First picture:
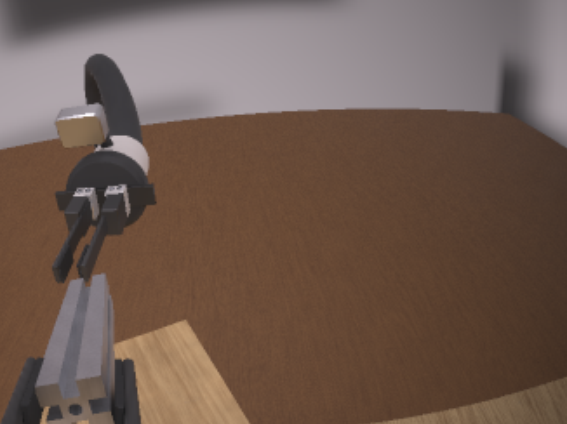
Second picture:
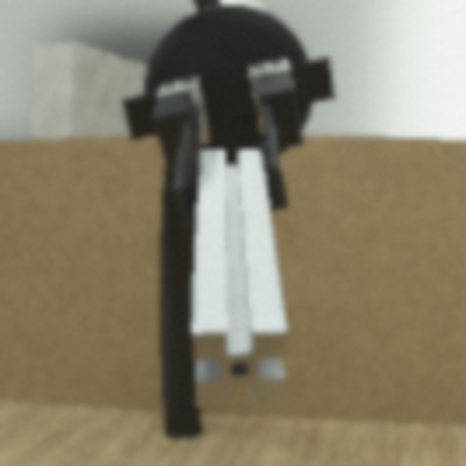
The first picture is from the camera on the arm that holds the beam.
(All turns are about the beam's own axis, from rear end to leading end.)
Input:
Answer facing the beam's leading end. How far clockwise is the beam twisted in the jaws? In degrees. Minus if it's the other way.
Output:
+13
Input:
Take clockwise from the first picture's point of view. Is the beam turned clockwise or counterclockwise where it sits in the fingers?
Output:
Counterclockwise
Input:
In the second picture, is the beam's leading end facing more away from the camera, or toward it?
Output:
Toward
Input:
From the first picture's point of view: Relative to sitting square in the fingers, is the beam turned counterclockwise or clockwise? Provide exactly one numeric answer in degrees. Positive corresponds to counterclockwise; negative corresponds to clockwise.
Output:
+13
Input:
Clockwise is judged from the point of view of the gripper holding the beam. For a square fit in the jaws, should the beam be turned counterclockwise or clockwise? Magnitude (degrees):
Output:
Clockwise, 13°
